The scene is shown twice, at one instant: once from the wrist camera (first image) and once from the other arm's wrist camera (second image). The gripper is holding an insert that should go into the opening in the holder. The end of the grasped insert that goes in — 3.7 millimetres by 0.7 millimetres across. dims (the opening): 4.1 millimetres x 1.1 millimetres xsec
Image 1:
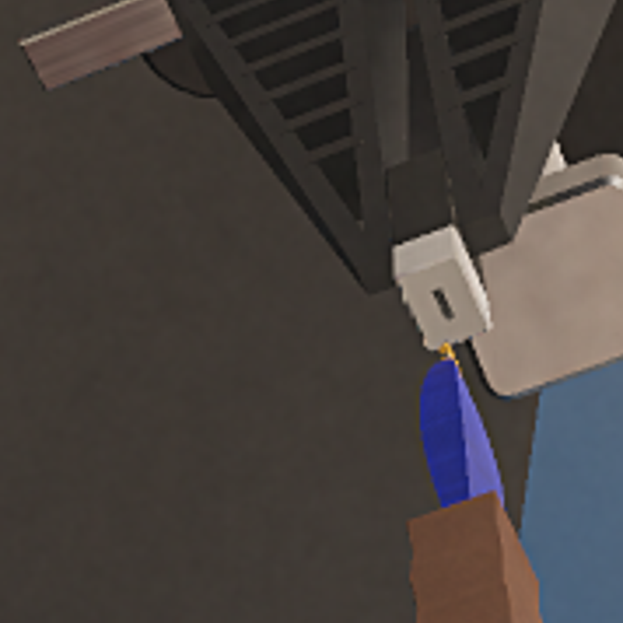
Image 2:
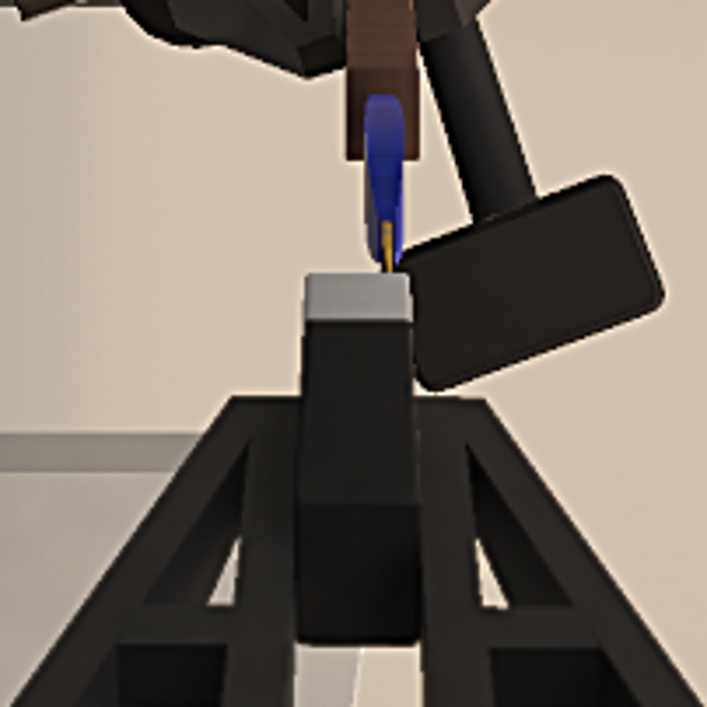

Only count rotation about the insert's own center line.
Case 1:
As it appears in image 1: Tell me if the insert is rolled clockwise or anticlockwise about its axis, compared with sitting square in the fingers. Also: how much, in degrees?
Anticlockwise, 19°
